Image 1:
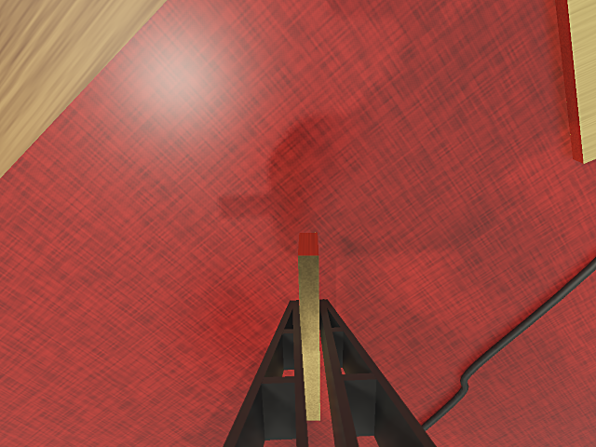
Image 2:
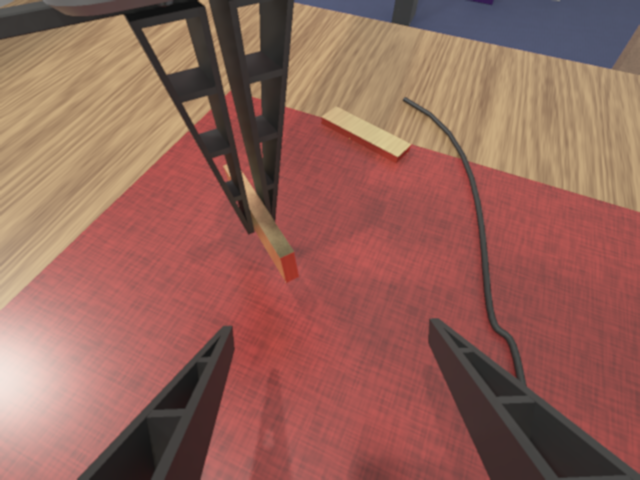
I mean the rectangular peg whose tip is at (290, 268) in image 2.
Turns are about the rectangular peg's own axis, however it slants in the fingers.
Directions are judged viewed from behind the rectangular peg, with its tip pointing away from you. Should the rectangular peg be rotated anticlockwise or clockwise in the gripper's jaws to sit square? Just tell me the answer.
Anticlockwise

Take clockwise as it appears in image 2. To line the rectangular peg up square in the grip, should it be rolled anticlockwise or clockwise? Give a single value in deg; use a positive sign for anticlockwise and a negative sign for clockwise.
-3

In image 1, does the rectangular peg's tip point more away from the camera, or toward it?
Away

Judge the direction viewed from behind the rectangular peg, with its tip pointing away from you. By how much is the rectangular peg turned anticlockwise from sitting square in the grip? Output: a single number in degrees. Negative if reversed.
-3
